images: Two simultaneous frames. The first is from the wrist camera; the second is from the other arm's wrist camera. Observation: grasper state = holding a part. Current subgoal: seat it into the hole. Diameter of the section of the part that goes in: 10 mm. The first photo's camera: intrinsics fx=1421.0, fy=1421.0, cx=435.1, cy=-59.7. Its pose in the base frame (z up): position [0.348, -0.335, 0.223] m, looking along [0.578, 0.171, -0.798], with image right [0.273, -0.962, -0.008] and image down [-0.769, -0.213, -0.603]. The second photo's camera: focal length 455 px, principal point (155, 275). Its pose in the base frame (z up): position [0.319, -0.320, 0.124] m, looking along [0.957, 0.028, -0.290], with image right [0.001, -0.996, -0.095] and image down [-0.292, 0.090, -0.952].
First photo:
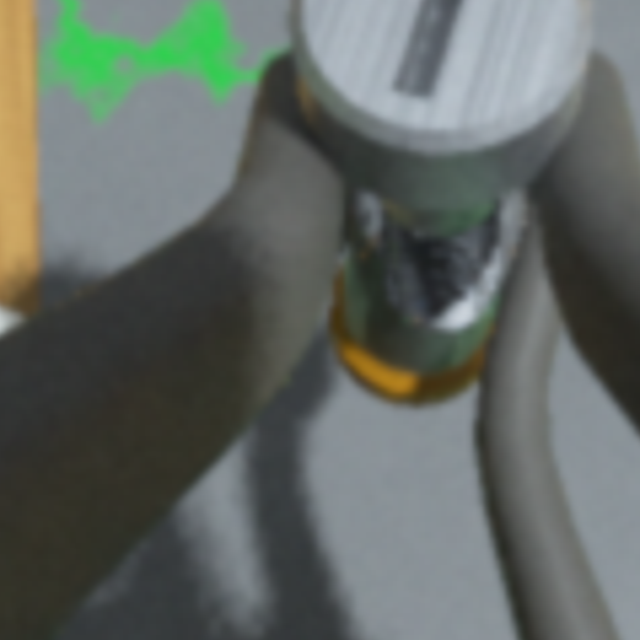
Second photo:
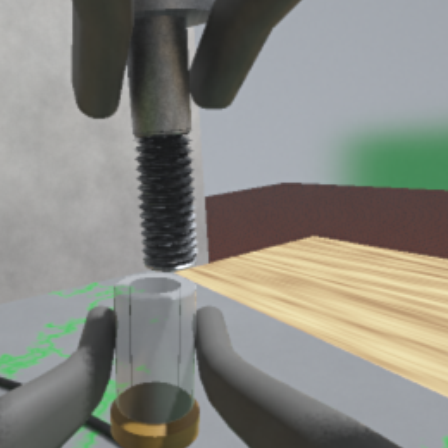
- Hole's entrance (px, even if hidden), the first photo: (438, 196)
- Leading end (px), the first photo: (440, 281)
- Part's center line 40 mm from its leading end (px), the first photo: (440, 71)
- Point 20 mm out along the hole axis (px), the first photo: (457, 99)
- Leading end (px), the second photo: (170, 263)
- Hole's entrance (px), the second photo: (155, 284)
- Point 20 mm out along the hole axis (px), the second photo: (155, 189)
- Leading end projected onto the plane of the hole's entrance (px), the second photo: (170, 304)
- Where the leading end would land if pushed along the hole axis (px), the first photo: (433, 313)

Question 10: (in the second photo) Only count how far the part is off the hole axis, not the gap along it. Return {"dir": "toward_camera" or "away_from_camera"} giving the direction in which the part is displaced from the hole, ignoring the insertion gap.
{"dir": "toward_camera"}

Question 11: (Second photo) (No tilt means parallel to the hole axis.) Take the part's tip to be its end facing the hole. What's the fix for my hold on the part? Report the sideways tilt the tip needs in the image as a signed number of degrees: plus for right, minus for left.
-4°

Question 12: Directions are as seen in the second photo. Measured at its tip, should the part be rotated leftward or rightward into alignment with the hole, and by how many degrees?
Leftward, 4°

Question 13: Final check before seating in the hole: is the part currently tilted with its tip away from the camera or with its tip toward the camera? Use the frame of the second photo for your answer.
It is tilted with its tip 3° away from the camera.

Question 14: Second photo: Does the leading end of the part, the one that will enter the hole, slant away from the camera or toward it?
away

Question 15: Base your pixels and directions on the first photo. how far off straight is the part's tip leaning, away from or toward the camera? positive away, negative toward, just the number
+3°

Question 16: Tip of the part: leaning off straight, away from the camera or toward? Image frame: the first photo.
Away

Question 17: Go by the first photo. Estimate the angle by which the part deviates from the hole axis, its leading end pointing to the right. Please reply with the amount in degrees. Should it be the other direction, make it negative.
4

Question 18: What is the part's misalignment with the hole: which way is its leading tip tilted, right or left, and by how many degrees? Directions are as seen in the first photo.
Right, 4 degrees
